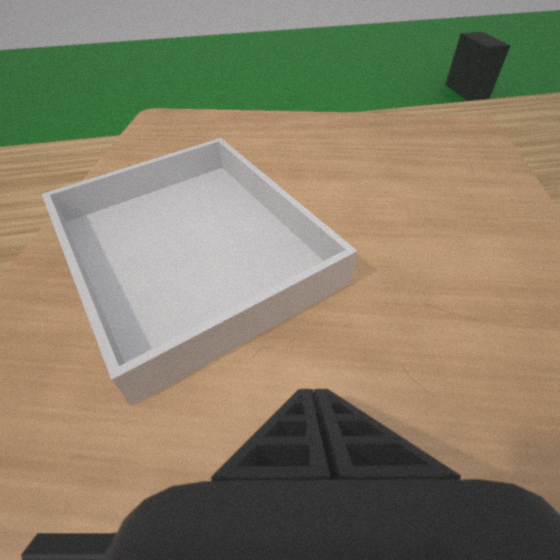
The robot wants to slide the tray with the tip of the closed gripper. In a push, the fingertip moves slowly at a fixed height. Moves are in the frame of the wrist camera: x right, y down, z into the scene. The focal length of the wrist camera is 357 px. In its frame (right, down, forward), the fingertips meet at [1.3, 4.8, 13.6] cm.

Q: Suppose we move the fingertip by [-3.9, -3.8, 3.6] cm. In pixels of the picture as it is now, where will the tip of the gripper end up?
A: [224, 299]

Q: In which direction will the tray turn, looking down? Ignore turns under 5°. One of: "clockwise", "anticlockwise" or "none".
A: none
